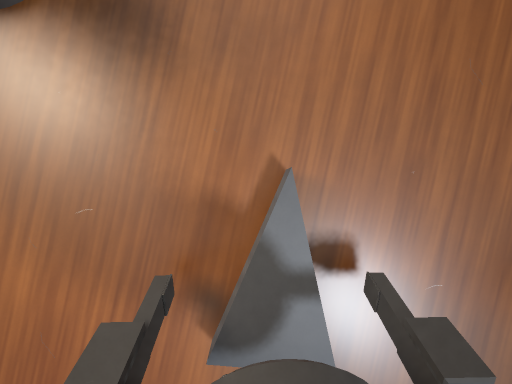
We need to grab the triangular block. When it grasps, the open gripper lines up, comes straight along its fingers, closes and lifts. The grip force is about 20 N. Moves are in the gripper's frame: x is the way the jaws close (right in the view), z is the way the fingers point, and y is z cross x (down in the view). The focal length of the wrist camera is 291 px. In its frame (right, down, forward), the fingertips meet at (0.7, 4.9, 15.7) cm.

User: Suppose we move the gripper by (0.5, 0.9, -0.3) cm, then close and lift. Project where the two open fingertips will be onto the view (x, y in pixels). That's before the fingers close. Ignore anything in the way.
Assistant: (183, 301) and (373, 298)

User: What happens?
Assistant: It's held firmly, and lifts cleanly.

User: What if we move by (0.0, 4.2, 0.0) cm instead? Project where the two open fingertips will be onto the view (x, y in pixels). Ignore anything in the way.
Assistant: (180, 342) and (355, 339)

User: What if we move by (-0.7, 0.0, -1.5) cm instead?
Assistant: (152, 304) and (362, 301)

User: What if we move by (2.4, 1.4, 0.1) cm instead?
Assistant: (219, 303) and (402, 300)

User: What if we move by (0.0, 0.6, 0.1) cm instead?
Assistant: (175, 292) and (362, 289)
